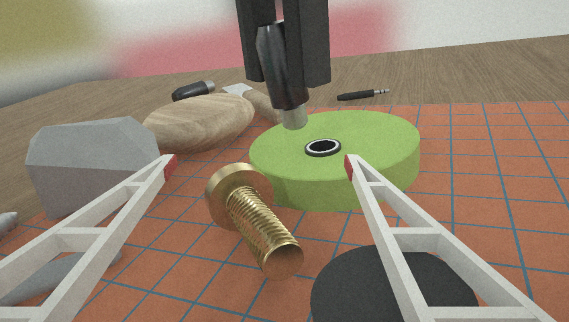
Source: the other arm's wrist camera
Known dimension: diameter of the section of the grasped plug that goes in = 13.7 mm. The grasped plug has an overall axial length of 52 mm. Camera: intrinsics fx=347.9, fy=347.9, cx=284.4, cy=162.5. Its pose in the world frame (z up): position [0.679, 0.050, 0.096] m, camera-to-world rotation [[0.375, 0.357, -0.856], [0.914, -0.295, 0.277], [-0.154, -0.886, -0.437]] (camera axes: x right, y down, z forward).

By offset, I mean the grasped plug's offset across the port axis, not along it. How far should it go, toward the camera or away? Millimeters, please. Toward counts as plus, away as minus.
+3.1 mm

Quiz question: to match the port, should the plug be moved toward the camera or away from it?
Toward it

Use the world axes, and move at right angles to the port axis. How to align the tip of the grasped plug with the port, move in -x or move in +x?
+x

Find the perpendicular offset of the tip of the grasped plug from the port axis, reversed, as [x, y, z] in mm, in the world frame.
[7.7, 10.1, 0.0]

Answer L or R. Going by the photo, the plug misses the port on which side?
L

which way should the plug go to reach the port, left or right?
right

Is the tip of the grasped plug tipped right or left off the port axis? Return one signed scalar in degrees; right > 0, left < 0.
4

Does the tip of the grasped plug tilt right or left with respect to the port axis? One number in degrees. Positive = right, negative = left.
4

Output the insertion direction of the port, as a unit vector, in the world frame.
[0.00, 0.00, -1.00]

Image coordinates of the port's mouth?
(322, 145)

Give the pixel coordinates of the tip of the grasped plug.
(296, 126)

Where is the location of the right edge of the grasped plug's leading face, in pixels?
(305, 124)

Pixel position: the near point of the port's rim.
(323, 151)

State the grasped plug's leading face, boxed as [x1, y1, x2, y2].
[287, 122, 305, 130]

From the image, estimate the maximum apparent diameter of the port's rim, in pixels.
27

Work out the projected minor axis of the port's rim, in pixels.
11

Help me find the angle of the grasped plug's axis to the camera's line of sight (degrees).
68

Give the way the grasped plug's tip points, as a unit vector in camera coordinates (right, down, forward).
[0.23, 0.86, 0.46]

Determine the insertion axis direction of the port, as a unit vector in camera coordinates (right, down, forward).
[0.15, 0.89, 0.44]

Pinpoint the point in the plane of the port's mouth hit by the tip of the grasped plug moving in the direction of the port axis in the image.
(299, 146)
